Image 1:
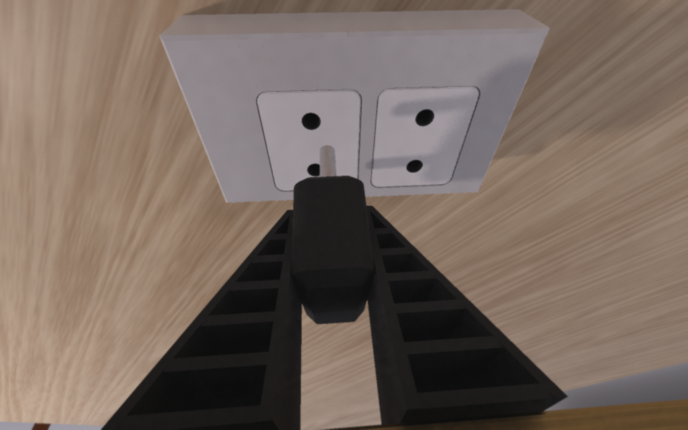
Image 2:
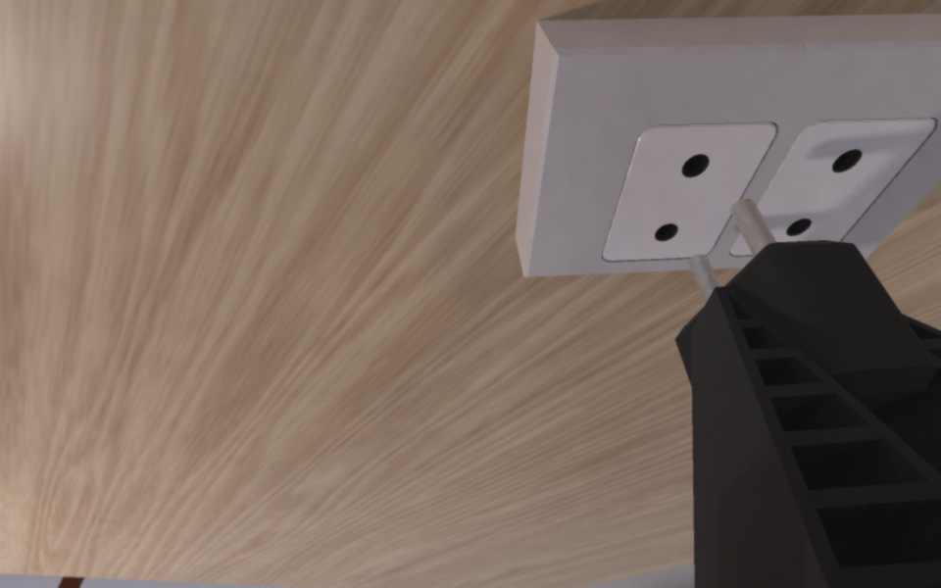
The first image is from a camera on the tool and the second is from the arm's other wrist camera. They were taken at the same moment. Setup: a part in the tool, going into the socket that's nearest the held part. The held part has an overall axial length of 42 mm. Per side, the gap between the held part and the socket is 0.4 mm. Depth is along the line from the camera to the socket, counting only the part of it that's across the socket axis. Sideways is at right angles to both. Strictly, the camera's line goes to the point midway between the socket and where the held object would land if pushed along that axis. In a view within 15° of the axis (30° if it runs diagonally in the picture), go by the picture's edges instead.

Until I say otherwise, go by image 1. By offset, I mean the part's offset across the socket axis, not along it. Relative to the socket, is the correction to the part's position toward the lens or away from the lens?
Toward the lens
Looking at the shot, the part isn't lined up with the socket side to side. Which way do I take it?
Left
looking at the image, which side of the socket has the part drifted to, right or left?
right
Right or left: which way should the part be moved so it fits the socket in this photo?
left
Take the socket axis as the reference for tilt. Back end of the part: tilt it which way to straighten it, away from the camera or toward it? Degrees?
Toward the camera, 12.1°
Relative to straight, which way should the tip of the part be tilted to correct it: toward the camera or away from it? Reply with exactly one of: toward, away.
away
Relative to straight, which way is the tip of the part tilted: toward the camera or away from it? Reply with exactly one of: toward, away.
toward
